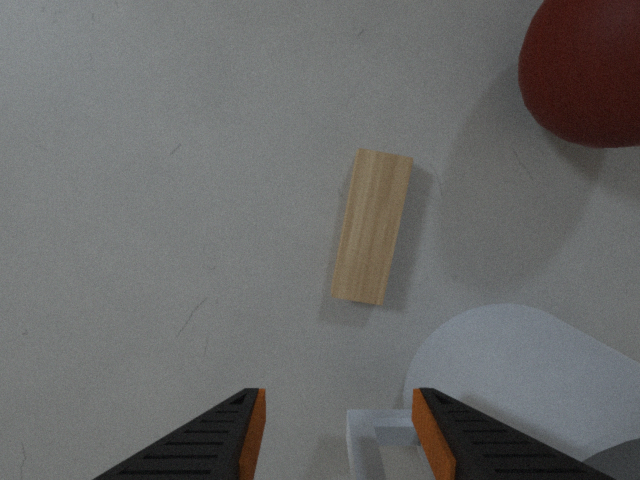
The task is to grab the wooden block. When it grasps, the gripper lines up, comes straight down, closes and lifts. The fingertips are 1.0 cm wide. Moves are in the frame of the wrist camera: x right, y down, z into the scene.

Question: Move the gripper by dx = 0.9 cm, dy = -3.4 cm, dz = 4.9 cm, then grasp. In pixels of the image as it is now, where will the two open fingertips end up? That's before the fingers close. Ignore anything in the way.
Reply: (306, 265) and (403, 266)

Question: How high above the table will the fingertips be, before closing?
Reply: 0.4 cm

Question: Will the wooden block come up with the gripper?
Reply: Yes
